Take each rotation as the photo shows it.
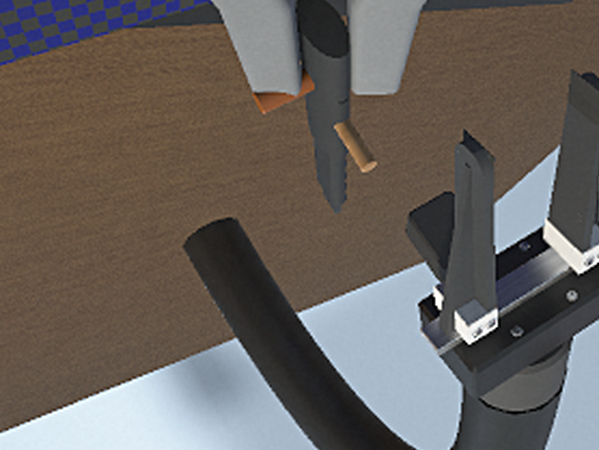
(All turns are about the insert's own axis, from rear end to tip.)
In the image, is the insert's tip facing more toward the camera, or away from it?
away
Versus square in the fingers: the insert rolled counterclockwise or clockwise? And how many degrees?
counterclockwise, 27 degrees
